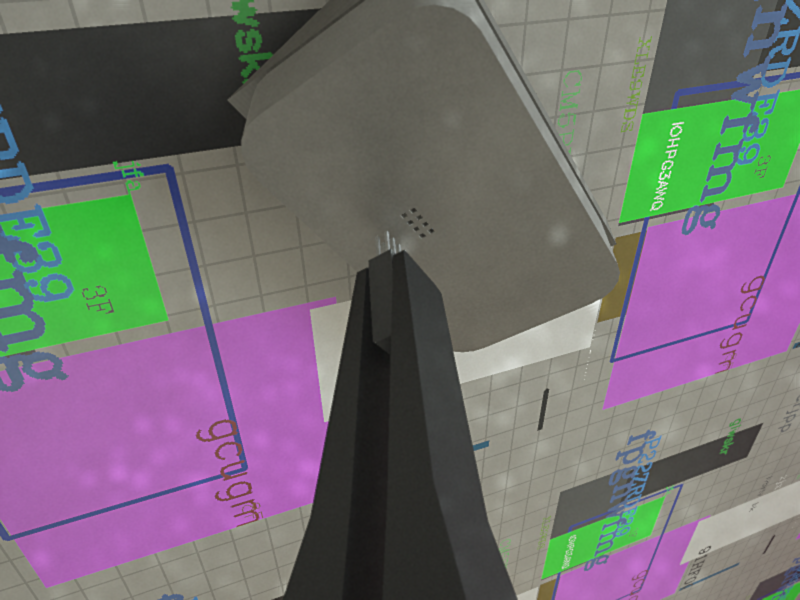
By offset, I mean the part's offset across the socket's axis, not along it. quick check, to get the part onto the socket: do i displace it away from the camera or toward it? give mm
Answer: toward the camera, 4.3 mm

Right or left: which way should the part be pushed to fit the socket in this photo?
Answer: It should be pushed to the right.

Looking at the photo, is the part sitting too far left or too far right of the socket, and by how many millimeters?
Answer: Too far left, 6.6 mm
